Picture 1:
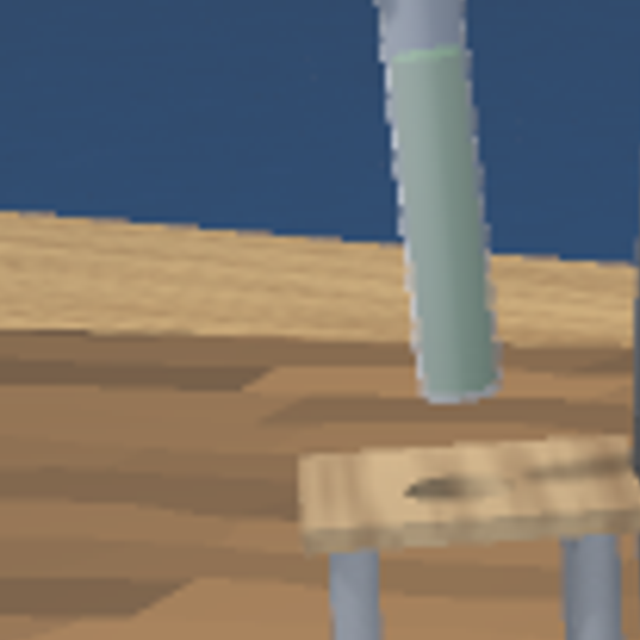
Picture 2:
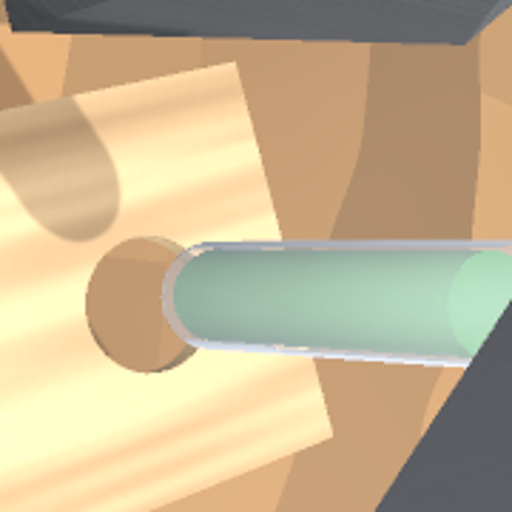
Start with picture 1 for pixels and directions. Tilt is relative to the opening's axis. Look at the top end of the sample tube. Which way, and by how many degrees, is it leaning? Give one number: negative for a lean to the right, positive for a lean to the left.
+4°
